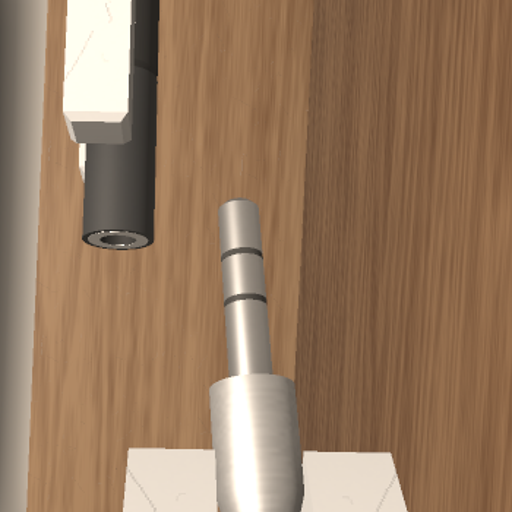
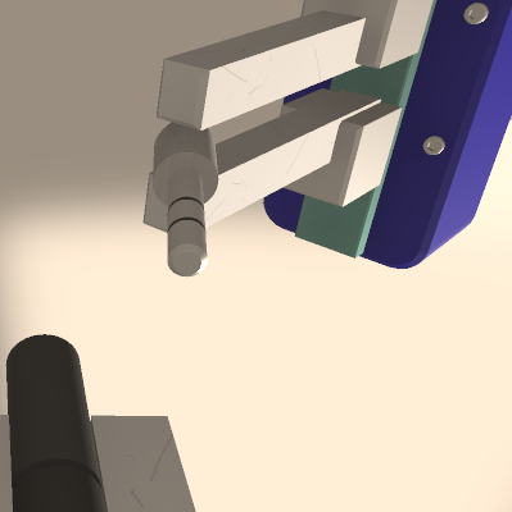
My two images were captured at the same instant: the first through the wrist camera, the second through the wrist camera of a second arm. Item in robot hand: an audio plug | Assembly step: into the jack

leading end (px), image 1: (237, 204)
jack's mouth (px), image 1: (118, 240)
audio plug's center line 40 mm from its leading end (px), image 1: (256, 455)
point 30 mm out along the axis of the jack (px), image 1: (112, 405)
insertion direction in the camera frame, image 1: [0.02, -0.98, 0.20]
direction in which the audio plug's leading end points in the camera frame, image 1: [-0.04, -0.93, 0.38]
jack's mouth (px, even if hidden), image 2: (42, 364)
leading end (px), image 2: (187, 263)
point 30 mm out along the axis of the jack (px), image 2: (34, 279)
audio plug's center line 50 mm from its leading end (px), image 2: (184, 139)
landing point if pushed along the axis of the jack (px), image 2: (188, 265)
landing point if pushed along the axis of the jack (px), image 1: (237, 201)
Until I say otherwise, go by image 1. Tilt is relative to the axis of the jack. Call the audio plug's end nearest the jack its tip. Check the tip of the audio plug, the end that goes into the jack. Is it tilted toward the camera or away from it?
Away from it
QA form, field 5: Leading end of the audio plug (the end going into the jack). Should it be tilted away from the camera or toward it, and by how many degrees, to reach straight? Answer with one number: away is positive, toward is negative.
-10.7°
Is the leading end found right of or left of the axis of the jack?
right
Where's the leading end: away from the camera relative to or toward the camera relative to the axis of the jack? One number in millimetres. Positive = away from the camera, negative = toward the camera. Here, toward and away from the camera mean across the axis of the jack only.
-22.8
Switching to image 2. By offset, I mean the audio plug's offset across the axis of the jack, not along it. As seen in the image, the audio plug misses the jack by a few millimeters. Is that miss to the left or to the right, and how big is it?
To the right, 27.5 mm
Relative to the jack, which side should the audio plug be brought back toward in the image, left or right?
Left
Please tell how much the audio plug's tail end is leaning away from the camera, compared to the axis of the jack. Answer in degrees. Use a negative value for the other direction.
-0.2
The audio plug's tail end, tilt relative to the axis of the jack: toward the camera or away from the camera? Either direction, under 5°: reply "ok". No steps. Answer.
ok
